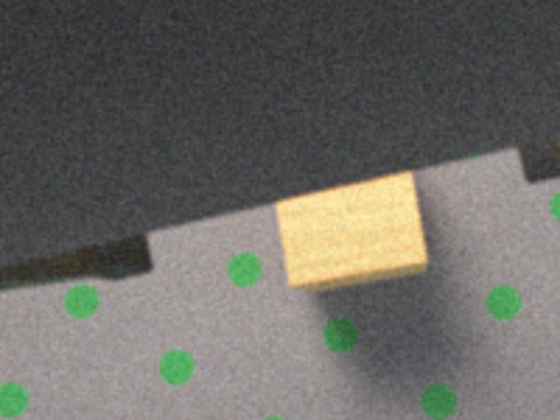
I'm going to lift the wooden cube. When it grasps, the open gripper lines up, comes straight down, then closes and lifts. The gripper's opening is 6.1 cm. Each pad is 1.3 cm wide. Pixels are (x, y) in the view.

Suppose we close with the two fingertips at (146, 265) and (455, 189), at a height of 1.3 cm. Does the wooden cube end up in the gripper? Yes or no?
Yes
